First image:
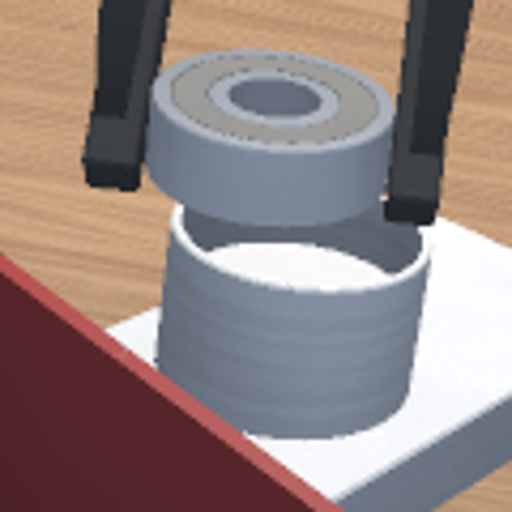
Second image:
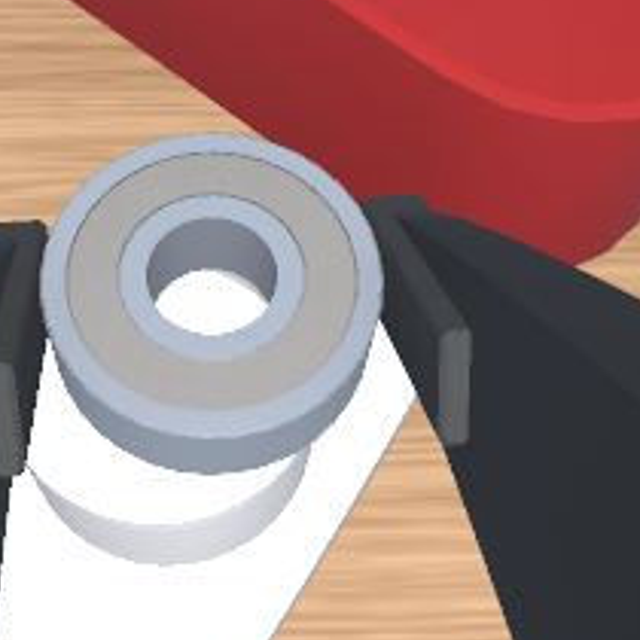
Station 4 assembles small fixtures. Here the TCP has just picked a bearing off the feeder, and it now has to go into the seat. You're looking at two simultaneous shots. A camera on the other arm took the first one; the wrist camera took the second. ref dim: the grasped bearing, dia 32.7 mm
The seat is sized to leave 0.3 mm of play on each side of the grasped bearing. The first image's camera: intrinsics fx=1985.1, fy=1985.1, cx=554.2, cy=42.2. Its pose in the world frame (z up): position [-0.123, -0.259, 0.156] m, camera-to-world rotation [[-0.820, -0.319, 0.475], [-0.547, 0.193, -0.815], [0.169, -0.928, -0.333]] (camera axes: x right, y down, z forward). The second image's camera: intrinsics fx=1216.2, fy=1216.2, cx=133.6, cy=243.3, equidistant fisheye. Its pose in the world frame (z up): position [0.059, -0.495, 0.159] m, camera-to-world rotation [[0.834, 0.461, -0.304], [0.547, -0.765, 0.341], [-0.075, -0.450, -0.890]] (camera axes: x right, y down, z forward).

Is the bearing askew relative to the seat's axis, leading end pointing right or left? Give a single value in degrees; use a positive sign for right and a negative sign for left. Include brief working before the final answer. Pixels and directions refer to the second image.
Leading end at (211, 323)
10 mm back along its center line: (211, 277)
If it were straight, that would be at (209, 281)
The difference has a component of 2.5 px right
At about 10.54 px/mm, that's 2.5 / 10.54 = 0.2 mm
Its tail end leans asin(0.2 / 10) = 1° that way, so its leading end points left
So: -1

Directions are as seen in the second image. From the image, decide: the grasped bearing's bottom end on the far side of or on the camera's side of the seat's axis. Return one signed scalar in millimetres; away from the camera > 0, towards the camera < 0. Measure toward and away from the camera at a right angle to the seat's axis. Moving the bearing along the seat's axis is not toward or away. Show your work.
The second image: leading end at (211, 323), seat at (158, 361)
The first image: leading end at (267, 169), seat at (303, 228)
Let g be the gap along the axis, d the offset away from the second image's camera, and s the offset to the right in the second image
s ≈ 5.9 mm
In the second image it looks 3.0 mm out along the axis: 0.37 g + 0.93 d - 0.06 s = 3.0
In the first image it looks 7.3 mm out along the axis: 0.9 g - 0.44 d = 7.3
Solving: g = 8.3 mm, d = 0.3 mm
So: 0.3

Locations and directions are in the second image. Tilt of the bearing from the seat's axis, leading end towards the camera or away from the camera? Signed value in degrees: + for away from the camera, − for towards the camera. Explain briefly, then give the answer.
If it were straight, the bearing would be seen about 23° from end-on
It's seen about 26° from end-on
Its tail end leans 26 - 23 = 3° away from the camera, so its leading end points towards the camera
So: -3
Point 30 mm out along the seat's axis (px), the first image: (332, 25)
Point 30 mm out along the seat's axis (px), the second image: (138, 234)
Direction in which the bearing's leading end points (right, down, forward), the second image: [0.06, 0.49, 0.87]
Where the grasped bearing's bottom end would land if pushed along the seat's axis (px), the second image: (212, 353)
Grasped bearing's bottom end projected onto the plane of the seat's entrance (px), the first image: (260, 223)
